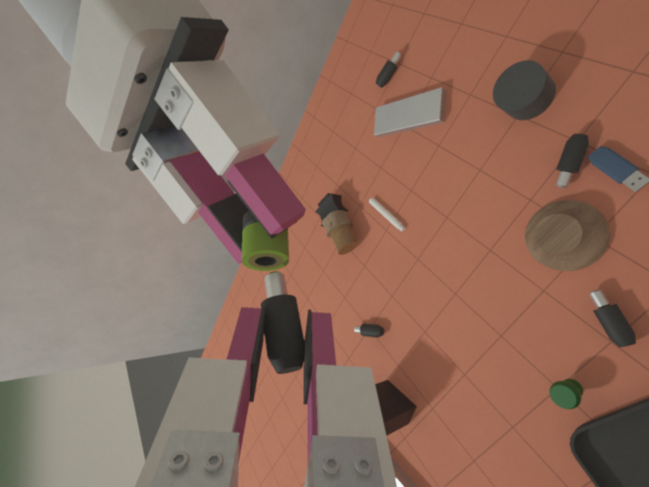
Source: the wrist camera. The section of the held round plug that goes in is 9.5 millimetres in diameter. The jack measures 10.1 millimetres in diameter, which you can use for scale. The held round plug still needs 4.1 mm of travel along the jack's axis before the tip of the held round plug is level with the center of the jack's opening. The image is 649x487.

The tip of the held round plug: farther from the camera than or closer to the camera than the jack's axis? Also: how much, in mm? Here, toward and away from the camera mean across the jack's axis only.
farther, 5.9 mm

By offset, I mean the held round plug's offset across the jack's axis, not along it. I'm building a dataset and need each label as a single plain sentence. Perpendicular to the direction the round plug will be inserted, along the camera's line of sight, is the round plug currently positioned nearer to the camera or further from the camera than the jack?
It is positioned further from the camera.

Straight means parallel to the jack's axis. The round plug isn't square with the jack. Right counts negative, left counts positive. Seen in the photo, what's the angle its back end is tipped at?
-7°

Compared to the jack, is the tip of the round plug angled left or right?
Left.

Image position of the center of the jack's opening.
[265, 261]

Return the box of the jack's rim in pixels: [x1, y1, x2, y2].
[254, 256, 276, 265]

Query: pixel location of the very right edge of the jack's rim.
[276, 261]

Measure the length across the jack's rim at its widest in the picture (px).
22 px

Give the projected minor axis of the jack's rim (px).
10 px

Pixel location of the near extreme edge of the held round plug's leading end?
[274, 271]

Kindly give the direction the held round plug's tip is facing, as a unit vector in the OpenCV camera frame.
[-0.21, -0.85, 0.49]

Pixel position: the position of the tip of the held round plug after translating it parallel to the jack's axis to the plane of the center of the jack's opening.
[274, 266]
